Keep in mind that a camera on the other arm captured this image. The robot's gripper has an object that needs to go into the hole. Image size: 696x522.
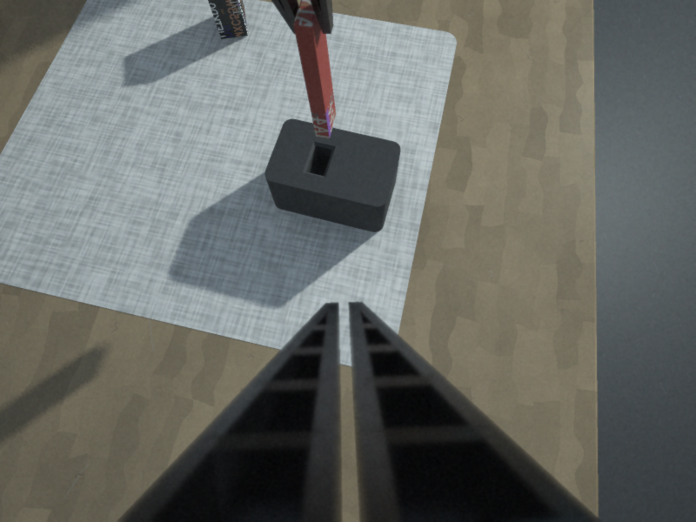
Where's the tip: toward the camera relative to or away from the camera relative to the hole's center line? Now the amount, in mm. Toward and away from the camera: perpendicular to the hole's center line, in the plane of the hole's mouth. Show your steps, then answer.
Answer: Tip at [326, 125], hole at [319, 159]
Gap along the axis ≈ 39.9 mm
Pushed straight in, it lands at [330, 166]
Its miss has a component of 7.9 px toward the camera
Scale that way ≈ 1.43 px/mm
Offset = 7.9 / 1.43 = 5.5 mm
So: toward, 5.5 mm

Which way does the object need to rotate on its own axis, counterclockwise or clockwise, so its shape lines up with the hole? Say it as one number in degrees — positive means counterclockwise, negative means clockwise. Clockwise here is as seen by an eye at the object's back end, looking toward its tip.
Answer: -4

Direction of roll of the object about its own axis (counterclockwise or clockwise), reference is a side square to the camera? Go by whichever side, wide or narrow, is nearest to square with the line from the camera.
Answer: clockwise

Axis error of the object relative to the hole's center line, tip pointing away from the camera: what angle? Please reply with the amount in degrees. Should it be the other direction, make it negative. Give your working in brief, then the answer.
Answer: If it were straight, the object would be seen about 36° from end-on
It's seen about 37° from end-on
Its back end leans 37 - 36 = 1° away from the camera, so its tip points toward the camera
So: -1
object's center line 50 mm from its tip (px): [314, 53]
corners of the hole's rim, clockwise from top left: [315, 144], [332, 148], [323, 174], [306, 170]
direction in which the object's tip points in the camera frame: [0.06, 0.35, 0.93]
